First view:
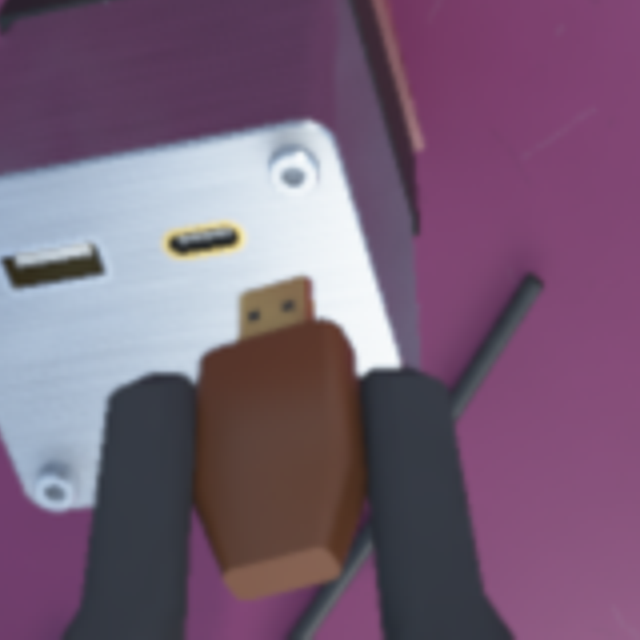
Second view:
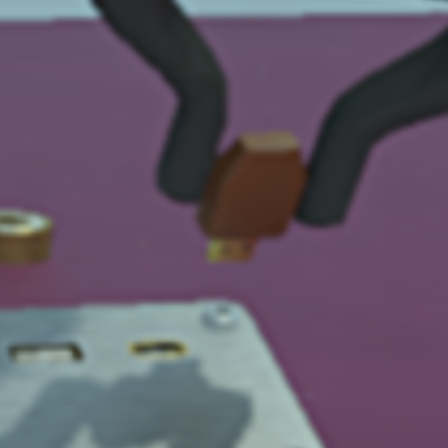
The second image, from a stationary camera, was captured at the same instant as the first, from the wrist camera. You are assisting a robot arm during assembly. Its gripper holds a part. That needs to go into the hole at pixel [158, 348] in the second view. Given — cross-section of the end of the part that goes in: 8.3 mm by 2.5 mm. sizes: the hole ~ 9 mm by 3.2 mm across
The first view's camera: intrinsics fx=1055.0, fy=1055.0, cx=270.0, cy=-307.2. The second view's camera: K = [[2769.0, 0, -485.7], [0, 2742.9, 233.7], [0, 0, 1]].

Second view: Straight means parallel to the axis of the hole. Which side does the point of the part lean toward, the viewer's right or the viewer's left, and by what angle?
The viewer's left, 6°

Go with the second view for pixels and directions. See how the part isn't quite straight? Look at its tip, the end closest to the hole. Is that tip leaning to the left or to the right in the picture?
Left

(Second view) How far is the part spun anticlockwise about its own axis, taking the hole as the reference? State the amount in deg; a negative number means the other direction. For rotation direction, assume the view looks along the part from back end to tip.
6

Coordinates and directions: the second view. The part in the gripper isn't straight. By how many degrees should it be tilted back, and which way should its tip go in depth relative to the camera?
6°, tip toward the camera

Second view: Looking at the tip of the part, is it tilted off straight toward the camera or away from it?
Away

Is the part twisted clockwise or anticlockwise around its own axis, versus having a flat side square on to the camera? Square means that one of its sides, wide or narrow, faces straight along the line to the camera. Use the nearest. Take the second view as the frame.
anticlockwise

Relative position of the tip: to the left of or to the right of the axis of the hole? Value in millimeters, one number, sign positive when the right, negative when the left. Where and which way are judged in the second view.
8.6

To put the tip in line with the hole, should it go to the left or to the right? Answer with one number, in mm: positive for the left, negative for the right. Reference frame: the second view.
8.6

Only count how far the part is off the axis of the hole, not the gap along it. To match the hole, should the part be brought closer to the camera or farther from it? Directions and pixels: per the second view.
Closer

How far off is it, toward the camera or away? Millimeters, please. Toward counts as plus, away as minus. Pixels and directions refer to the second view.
-9.4 mm

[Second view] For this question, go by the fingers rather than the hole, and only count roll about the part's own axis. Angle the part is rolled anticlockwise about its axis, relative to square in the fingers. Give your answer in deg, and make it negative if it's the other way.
20

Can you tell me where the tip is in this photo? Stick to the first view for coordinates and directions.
x=275, y=289

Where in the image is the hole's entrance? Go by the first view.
x=203, y=240

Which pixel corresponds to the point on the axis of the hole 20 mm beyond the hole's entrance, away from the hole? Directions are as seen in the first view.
x=176, y=391

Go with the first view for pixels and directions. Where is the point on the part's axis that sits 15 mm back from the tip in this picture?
x=278, y=439

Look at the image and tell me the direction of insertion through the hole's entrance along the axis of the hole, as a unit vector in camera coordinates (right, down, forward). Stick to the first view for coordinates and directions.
[0.08, -0.27, 0.96]

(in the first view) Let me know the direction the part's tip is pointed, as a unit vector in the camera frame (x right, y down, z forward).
[-0.02, -0.38, 0.92]

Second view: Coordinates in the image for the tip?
x=228, y=257

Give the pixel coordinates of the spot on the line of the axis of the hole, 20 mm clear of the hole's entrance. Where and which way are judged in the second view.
x=175, y=251

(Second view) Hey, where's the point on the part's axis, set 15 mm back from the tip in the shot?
x=252, y=190

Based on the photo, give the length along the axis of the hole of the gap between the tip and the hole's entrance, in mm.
14.6

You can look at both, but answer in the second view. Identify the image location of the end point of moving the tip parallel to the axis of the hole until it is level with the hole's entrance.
x=215, y=328

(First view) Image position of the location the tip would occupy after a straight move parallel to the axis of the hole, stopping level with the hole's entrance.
x=285, y=187

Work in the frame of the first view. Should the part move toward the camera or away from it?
away
